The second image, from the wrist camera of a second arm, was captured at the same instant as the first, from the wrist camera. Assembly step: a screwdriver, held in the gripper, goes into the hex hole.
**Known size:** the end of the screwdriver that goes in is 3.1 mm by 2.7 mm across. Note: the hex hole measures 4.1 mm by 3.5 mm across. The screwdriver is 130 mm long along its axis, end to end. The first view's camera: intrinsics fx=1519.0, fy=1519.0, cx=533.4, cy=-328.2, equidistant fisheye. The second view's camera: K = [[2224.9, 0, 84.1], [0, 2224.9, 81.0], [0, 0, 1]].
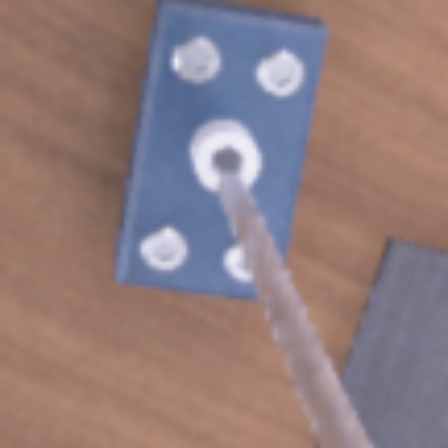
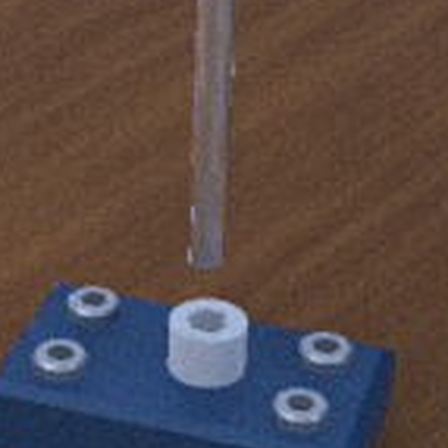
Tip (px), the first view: (230, 184)
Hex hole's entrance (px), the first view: (227, 162)
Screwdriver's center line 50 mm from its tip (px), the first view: (321, 394)
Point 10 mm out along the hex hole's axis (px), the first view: (238, 192)
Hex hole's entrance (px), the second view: (208, 320)
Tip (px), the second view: (205, 262)
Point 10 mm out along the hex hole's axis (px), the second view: (213, 223)
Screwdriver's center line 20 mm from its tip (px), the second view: (214, 60)
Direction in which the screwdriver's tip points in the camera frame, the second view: [-0.01, 0.88, 0.47]
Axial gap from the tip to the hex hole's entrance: 5.8 mm
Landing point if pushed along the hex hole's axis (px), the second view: (202, 317)
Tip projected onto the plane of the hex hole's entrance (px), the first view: (224, 167)
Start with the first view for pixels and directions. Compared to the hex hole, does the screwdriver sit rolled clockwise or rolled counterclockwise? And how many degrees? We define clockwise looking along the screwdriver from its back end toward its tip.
Hard to tell from this view: probably between 26° clockwise and 8° counterclockwise. A closer look or another angle would help.
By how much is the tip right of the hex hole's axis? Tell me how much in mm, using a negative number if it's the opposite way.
-0.5
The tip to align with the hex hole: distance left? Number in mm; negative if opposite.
-0.5
